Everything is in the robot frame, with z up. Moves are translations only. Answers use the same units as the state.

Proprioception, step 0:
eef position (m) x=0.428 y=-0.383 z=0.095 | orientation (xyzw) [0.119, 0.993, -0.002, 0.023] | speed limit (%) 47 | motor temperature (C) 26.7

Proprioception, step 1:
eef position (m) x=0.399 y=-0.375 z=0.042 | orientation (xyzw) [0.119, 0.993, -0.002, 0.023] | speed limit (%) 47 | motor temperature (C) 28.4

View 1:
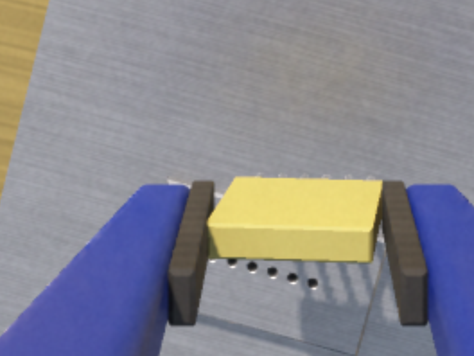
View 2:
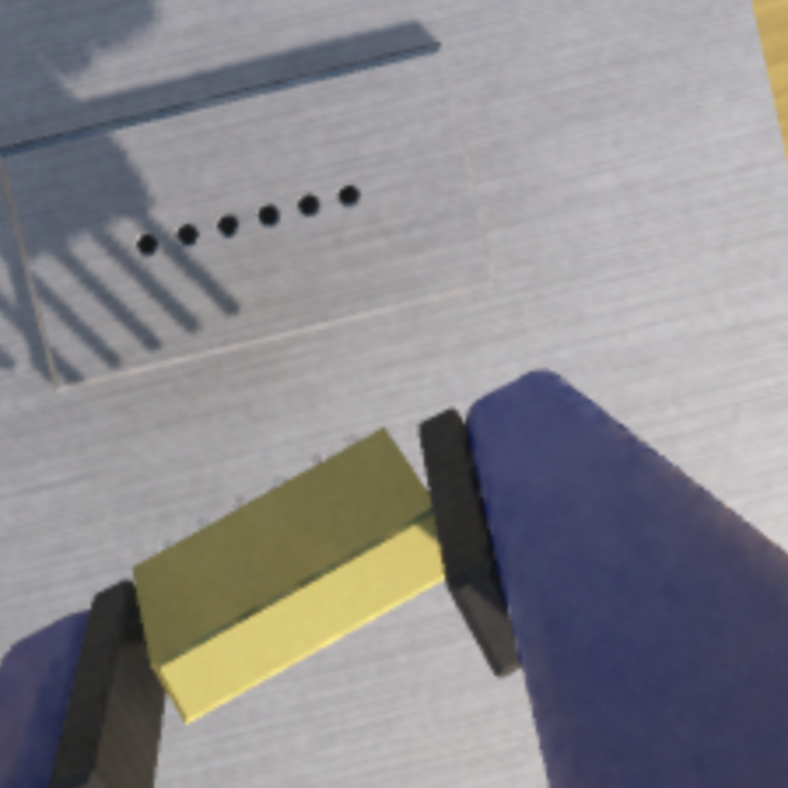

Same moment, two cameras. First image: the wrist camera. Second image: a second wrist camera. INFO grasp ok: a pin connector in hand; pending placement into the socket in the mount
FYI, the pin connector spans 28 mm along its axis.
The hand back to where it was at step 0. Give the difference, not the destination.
x=0.029 y=-0.008 z=0.053
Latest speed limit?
47%
